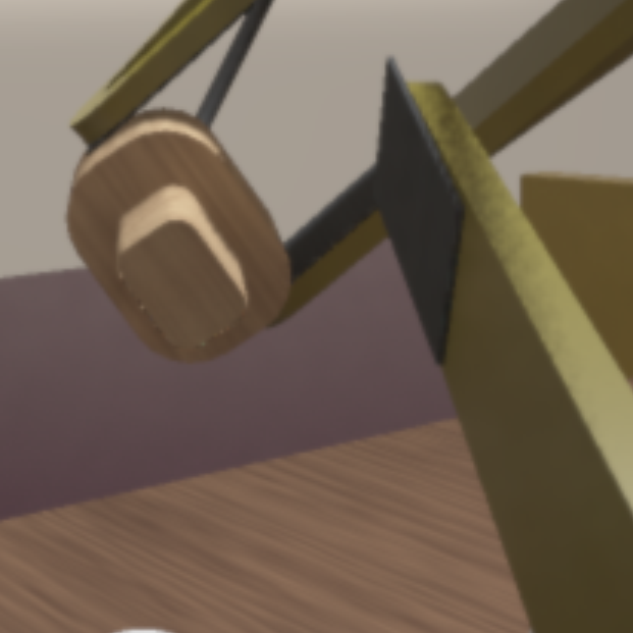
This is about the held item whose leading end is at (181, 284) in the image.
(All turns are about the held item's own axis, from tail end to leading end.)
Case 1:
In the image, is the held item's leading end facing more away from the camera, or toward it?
toward

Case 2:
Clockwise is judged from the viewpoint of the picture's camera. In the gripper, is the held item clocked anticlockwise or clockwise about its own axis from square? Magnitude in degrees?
7 degrees clockwise

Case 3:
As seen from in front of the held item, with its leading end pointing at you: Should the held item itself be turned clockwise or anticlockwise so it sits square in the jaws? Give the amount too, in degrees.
7 degrees anticlockwise

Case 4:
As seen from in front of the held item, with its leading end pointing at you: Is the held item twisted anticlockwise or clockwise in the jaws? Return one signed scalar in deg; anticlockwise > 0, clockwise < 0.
-7

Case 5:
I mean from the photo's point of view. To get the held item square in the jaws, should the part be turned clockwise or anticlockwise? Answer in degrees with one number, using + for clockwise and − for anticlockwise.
-7
